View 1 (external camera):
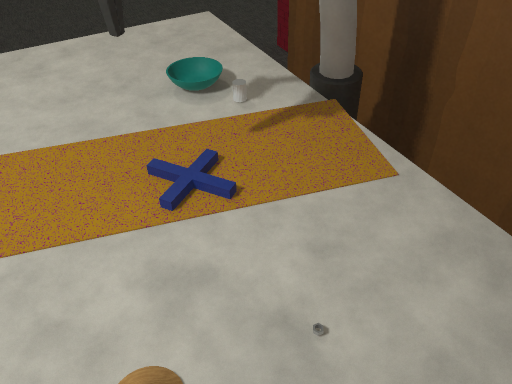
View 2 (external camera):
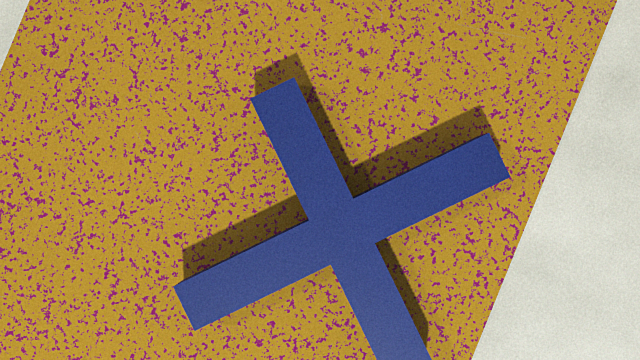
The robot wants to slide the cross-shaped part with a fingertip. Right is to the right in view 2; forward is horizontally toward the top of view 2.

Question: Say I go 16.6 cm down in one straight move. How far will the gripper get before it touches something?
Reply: All the way
